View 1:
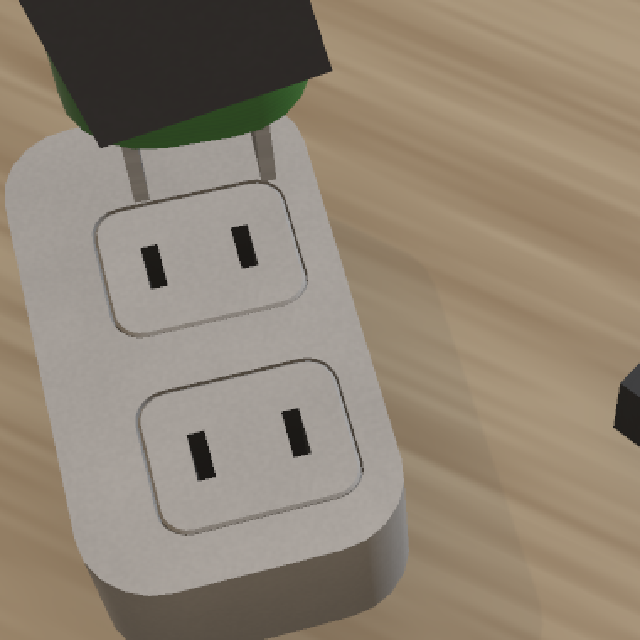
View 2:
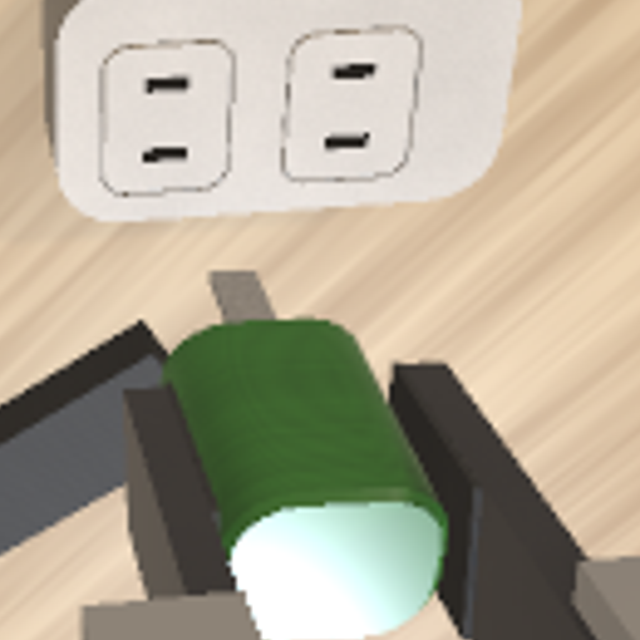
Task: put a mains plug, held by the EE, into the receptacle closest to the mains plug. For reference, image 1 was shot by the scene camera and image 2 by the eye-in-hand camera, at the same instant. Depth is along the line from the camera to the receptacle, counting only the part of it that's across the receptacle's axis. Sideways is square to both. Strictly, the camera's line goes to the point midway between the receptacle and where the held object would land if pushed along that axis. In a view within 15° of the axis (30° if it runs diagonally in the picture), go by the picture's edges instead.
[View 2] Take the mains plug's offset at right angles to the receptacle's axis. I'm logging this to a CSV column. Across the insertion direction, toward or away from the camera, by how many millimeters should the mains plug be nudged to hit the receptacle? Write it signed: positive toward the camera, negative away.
1.2
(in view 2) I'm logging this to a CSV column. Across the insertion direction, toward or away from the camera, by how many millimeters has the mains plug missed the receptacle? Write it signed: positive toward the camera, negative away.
-1.2
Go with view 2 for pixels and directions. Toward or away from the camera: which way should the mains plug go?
Toward the camera
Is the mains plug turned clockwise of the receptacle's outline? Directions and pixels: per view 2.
Yes.
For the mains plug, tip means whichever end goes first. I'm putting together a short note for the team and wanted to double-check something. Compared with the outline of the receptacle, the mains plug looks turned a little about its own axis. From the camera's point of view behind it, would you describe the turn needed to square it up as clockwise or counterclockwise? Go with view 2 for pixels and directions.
Counterclockwise
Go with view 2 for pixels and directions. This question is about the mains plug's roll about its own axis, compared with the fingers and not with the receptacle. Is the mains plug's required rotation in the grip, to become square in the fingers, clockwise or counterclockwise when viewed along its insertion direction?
Counterclockwise
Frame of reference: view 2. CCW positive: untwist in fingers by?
+4°
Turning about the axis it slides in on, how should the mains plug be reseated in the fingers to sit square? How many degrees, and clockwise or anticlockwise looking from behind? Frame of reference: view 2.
4 degrees anticlockwise
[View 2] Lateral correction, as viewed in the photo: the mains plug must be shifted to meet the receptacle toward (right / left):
Right
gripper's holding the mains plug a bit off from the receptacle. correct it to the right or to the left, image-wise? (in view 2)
to the right
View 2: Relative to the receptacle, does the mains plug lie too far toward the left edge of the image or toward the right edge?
It lies too far toward the left edge.
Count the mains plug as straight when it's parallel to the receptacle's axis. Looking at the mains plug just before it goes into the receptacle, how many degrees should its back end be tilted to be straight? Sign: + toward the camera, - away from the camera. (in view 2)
+2°
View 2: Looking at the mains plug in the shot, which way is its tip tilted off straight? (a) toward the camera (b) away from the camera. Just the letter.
a
